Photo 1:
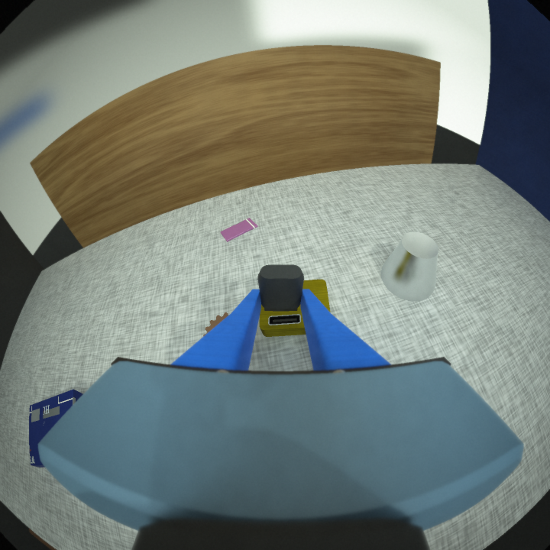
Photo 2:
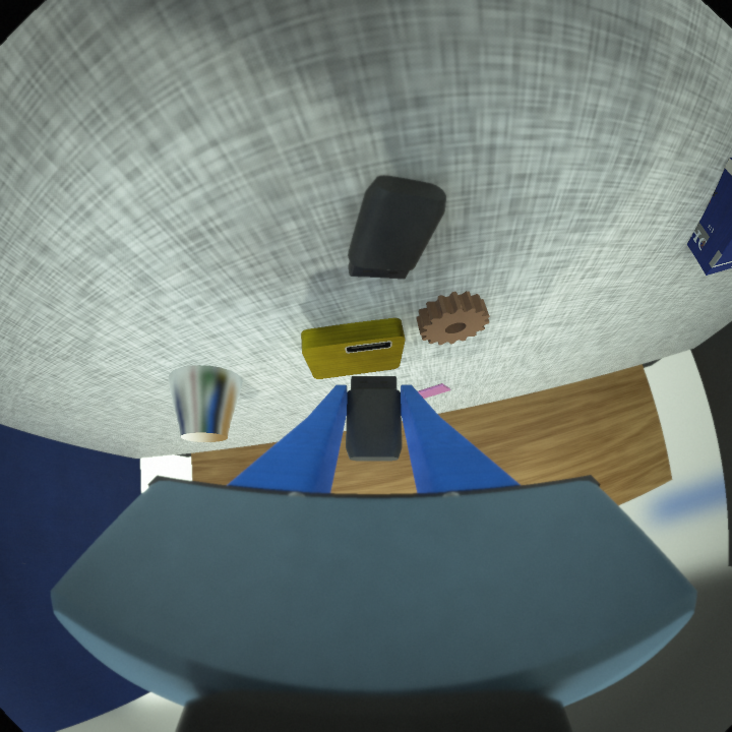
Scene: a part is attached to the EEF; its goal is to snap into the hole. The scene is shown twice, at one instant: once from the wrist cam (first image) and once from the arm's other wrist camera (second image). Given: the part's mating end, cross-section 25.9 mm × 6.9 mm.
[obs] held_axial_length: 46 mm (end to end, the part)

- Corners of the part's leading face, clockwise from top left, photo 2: (350, 375), (396, 375), (396, 381), (351, 381)
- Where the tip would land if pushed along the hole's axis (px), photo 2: (368, 346)
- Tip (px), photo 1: (280, 307)

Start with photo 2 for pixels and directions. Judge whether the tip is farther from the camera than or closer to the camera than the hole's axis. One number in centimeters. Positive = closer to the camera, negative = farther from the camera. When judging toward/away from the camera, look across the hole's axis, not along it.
0.10

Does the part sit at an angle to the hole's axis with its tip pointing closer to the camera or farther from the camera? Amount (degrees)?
Farther, 6°

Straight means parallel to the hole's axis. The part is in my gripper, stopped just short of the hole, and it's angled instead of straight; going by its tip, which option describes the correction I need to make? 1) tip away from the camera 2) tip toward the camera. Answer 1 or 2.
2
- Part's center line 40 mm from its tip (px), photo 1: (280, 277)
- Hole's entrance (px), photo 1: (284, 319)
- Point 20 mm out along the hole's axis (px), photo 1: (281, 306)
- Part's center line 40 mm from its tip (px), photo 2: (373, 447)
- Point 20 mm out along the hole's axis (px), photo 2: (373, 378)
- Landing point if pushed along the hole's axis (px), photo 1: (284, 320)
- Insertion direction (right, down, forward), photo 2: [-0.14, -0.93, 0.35]
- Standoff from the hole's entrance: 2.08 cm

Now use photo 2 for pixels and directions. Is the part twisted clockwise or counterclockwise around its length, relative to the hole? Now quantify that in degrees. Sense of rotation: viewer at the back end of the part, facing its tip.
0°

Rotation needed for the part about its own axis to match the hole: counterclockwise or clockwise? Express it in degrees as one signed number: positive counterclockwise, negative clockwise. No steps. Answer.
0
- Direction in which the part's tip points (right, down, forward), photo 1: [0.00, 0.56, 0.83]
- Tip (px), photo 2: (373, 378)
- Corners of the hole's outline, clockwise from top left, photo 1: (269, 317), (299, 314), (300, 322), (269, 324)
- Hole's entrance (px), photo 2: (368, 347)

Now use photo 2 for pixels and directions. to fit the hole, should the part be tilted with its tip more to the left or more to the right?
left

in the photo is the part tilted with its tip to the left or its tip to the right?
right
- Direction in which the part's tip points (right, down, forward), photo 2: [0.00, -0.90, 0.44]

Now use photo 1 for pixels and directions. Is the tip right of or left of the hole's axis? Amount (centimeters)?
Left, 0.03 cm
